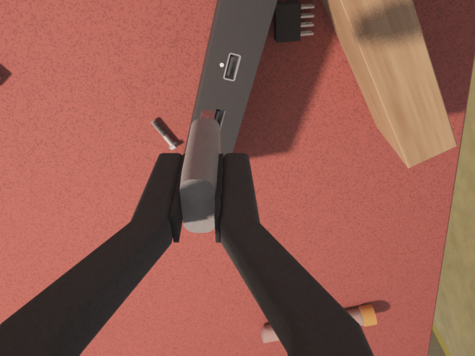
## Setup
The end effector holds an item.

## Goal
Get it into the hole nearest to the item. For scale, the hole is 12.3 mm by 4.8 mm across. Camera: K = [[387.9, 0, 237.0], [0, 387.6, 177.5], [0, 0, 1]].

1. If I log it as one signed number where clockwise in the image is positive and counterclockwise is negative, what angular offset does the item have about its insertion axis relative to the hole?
-15°
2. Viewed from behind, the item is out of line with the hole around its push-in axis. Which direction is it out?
Counterclockwise
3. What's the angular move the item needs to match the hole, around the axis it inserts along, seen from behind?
15 degrees clockwise
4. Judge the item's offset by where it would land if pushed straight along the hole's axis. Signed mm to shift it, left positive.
-9.6 mm
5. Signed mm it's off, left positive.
9.6 mm
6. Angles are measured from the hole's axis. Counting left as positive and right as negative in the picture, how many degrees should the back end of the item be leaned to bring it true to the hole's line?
-2°
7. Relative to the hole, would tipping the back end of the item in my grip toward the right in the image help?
Yes
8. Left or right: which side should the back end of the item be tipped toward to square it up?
Right
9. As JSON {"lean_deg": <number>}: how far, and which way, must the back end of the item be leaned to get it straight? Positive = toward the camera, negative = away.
{"lean_deg": 2}
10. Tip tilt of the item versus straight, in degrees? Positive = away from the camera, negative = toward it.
-2°
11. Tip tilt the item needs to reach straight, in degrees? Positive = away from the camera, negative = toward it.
+2°
